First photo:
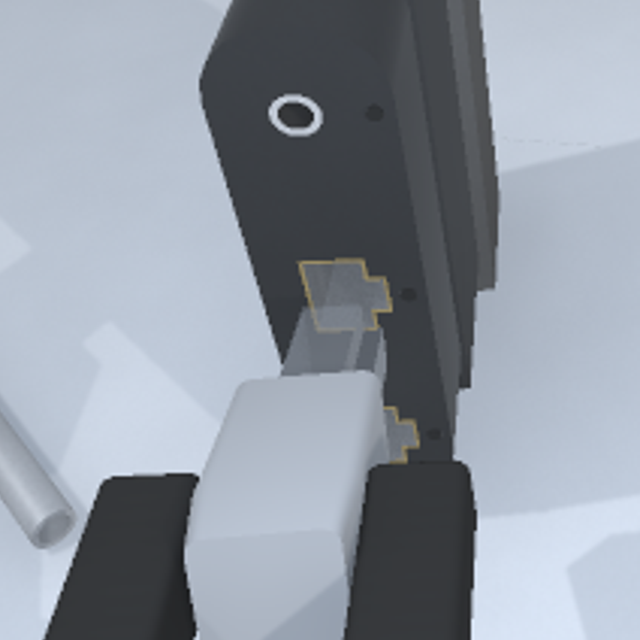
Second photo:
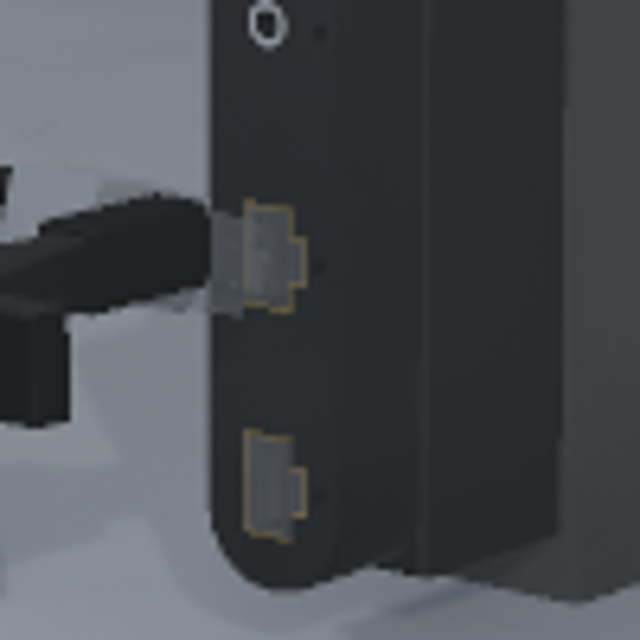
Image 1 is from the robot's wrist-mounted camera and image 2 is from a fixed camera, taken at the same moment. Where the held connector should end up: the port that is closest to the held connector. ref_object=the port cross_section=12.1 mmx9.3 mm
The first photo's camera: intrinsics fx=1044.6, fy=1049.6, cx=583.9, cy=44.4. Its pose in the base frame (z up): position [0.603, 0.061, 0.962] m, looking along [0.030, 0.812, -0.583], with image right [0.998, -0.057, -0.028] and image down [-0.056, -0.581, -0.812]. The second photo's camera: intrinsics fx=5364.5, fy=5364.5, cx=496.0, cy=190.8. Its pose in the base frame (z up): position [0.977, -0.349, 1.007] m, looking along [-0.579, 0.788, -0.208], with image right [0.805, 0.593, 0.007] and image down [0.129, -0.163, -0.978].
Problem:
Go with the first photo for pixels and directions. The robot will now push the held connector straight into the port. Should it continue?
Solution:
No. Tilt the held connector's back end 2.7 deg to the right and 18.8 deg further from the camera, pivoting on its tip. Move the held connector 1.0 mm to the left and 0.7 mm further from the camera. Then push it straight in.
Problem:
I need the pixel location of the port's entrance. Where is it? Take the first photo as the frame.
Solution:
x=339, y=296
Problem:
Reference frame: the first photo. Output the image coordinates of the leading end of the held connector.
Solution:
x=338, y=349
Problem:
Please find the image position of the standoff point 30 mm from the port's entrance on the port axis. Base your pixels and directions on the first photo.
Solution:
x=293, y=528
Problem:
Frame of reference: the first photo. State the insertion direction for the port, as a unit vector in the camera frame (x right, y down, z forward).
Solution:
[-0.03, -0.58, 0.81]
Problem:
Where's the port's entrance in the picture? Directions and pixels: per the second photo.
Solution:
x=267, y=256
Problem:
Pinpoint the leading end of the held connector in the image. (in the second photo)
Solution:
x=230, y=266
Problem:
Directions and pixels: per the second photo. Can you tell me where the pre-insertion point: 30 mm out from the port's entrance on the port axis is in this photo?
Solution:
x=103, y=300
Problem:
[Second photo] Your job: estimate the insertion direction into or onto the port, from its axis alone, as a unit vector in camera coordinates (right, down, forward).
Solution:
[0.61, -0.16, 0.77]
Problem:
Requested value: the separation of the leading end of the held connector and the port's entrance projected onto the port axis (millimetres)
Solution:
8.3 mm
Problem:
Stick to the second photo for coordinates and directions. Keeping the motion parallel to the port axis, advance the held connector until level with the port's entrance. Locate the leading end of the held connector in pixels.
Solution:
x=274, y=255
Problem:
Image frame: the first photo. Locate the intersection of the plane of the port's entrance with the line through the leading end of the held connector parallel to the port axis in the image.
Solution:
x=348, y=293
